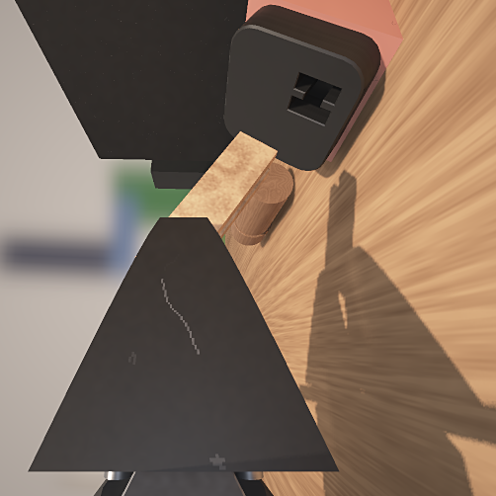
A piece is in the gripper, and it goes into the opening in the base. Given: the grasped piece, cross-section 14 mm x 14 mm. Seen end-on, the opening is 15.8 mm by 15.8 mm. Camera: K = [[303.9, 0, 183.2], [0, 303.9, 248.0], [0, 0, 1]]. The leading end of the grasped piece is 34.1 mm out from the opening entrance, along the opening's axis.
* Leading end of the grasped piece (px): (255, 154)
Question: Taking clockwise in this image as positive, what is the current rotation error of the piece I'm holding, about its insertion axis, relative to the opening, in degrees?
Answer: +3°
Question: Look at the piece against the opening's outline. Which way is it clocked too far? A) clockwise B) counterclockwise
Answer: A
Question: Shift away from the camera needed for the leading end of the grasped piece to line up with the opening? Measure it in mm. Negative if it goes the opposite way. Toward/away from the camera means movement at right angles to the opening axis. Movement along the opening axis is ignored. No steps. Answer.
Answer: -1
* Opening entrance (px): (312, 100)
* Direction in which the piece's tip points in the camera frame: [0.58, -0.75, 0.32]
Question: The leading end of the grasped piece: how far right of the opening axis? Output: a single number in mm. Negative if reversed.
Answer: -5
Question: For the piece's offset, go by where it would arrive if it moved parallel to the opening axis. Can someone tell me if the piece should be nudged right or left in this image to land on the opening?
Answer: It should be nudged right.
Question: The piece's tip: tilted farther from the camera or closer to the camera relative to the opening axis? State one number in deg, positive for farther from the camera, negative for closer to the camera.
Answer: 0
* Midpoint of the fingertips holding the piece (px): (183, 238)
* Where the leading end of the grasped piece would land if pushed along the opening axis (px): (300, 95)
